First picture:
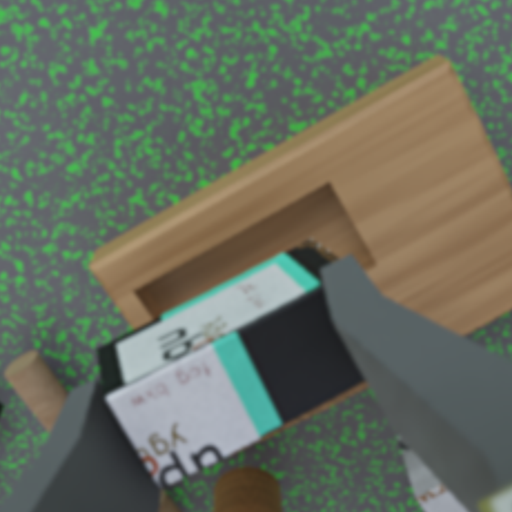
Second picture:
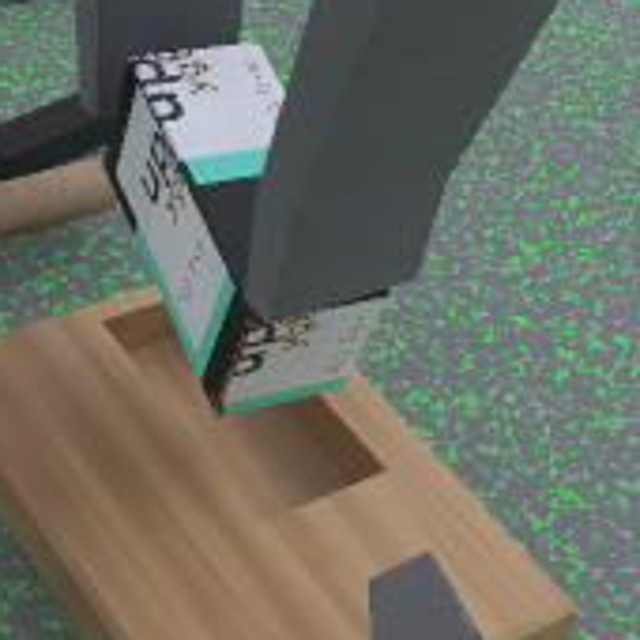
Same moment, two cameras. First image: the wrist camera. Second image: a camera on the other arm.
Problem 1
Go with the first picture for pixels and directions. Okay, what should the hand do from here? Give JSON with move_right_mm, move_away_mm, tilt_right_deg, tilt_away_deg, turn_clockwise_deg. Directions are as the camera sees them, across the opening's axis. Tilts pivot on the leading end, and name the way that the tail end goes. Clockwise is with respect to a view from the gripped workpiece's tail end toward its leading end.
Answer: {"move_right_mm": 5.7, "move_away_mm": -3.8, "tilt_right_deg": -13, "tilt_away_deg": 8, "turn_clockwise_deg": -7}
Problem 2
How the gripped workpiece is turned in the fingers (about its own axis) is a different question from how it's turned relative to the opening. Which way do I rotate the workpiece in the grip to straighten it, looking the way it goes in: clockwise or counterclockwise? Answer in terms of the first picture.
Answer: counterclockwise
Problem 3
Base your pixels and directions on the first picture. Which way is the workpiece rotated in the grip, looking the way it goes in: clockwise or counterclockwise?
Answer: clockwise
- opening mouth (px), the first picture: (255, 279)
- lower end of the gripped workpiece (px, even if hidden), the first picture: (225, 336)
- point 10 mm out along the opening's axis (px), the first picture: (256, 301)
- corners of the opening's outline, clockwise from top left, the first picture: (132, 291), (329, 181), (377, 265), (187, 366)
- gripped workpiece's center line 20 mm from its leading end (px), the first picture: (252, 379)
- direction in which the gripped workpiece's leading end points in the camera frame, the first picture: [-0.22, -0.17, 0.96]
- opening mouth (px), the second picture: (239, 393)
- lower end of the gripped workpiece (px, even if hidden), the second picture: (219, 276)
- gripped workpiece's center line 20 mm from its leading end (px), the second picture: (253, 180)
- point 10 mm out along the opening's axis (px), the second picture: (245, 339)
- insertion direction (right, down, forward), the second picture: [-0.12, 0.73, 0.67]
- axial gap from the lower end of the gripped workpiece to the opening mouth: 1.63 cm
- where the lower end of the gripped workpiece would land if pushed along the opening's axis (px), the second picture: (211, 364)
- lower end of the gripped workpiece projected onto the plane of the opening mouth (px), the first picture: (226, 297)
